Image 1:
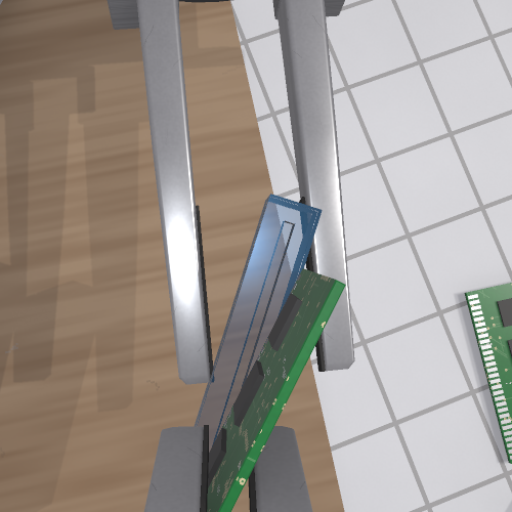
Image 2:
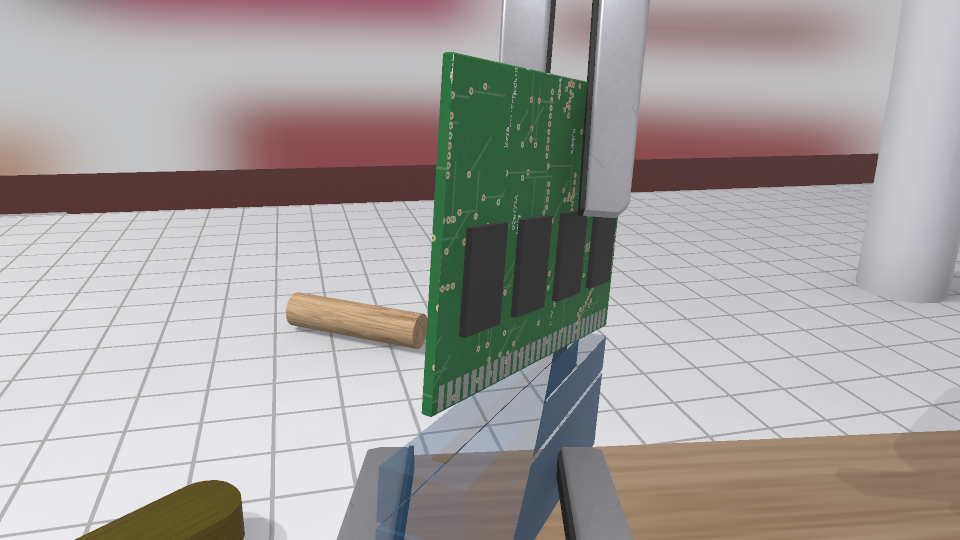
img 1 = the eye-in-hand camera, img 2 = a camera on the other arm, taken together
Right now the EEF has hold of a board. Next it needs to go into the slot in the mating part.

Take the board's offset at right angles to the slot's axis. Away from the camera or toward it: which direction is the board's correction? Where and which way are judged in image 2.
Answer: Toward the camera.
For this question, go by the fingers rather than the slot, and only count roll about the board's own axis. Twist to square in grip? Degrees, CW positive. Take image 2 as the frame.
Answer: -27°
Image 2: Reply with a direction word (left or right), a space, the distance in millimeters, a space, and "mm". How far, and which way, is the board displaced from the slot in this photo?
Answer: right 1.3 mm
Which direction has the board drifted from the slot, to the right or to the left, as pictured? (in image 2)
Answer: It has drifted to the right.
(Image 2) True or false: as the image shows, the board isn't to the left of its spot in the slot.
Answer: True
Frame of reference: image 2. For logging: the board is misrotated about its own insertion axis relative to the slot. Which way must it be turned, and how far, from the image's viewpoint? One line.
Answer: counterclockwise 9 degrees
